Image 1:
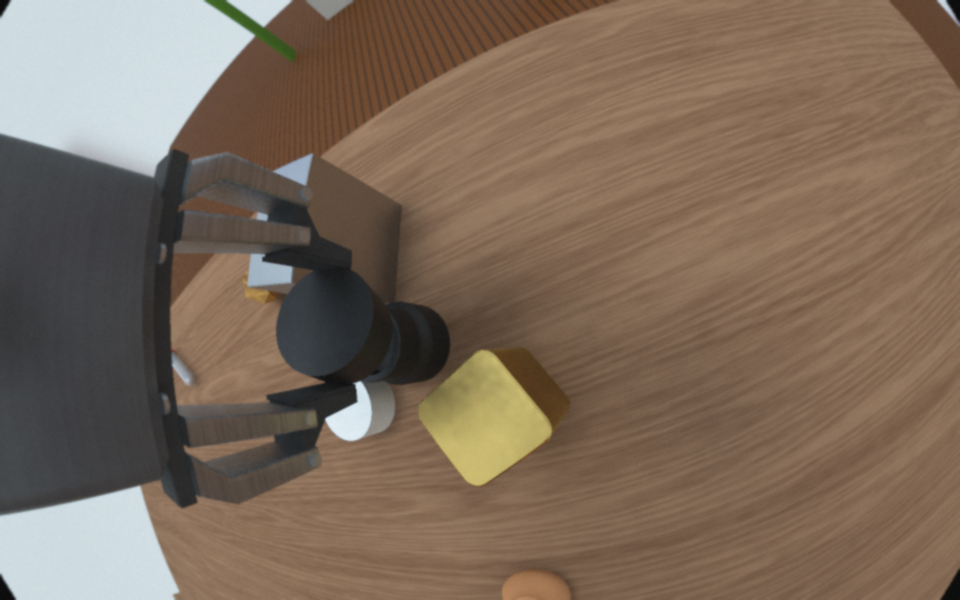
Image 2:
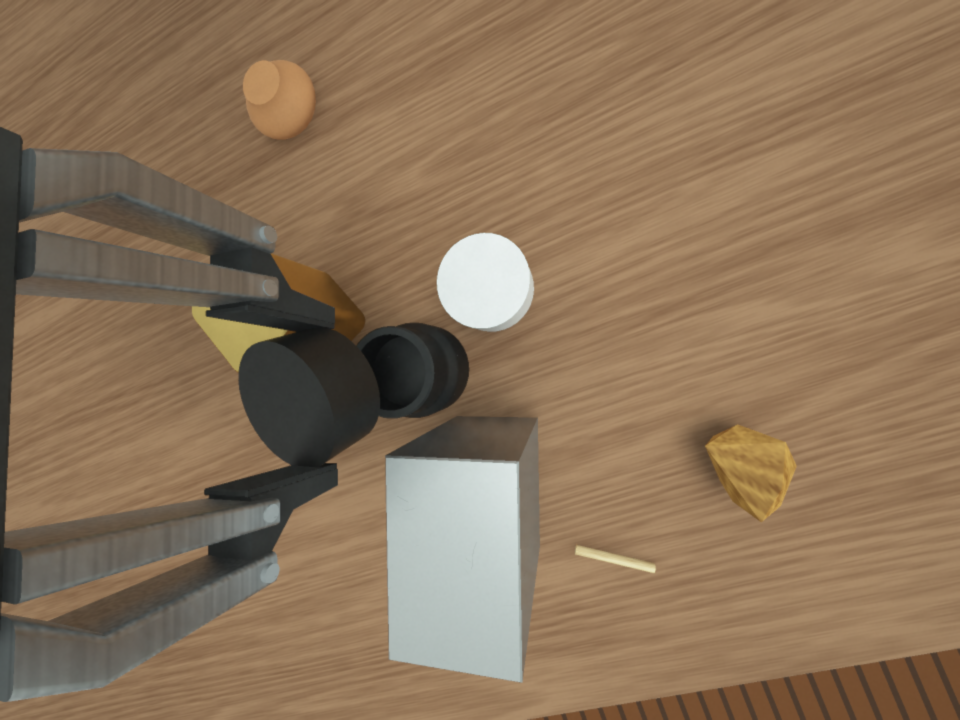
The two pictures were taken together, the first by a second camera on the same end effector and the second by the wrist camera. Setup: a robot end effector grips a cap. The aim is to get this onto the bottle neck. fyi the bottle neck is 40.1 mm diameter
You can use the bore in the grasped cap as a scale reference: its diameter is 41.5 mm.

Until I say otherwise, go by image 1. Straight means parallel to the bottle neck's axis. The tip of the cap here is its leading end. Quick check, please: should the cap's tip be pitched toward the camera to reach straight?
Yes

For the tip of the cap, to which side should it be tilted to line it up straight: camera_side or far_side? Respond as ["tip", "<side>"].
["tip", "camera_side"]

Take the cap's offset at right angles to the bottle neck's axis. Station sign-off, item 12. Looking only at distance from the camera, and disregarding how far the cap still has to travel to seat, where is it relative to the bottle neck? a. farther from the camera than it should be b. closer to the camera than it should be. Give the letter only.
b

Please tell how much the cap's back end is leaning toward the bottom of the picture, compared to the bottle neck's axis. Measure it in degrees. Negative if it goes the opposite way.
-16

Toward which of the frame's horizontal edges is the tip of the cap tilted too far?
Toward the bottom edge
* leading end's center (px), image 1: (345, 334)
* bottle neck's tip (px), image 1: (367, 342)
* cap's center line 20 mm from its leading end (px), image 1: (321, 318)
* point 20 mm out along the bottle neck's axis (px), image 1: (339, 342)
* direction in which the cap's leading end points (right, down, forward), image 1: [0.11, 0.40, 0.91]
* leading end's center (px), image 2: (333, 385)
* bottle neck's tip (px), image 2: (389, 372)
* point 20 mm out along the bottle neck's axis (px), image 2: (365, 374)
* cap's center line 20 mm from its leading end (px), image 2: (284, 407)
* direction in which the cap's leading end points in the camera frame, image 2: [0.44, -0.29, 0.85]
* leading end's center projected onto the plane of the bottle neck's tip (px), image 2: (369, 381)
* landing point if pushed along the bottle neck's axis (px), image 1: (382, 336)

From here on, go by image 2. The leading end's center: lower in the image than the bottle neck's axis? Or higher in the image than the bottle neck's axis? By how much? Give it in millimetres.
lower, 2.8 mm
